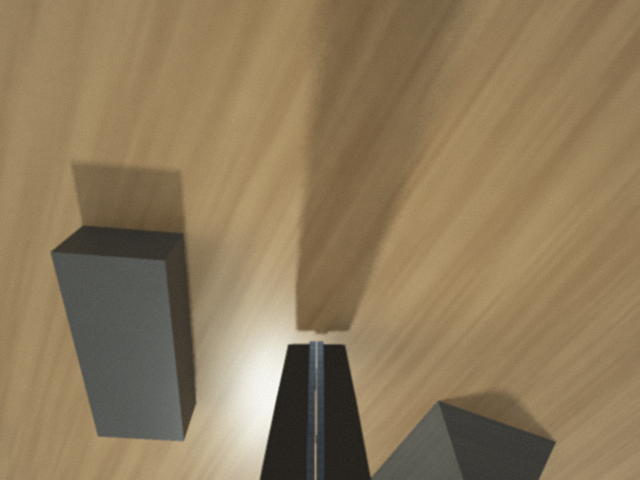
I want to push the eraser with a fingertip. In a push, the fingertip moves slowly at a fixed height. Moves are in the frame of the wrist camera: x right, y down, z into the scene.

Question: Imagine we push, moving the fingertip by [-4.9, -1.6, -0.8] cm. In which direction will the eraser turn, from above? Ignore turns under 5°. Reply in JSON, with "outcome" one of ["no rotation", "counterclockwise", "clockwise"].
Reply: {"outcome": "counterclockwise"}

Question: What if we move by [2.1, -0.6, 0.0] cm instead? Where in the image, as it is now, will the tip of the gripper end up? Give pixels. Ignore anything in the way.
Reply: [401, 335]

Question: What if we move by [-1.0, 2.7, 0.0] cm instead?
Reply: [275, 468]

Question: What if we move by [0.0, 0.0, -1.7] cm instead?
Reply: [315, 383]

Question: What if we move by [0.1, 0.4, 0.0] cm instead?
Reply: [319, 373]
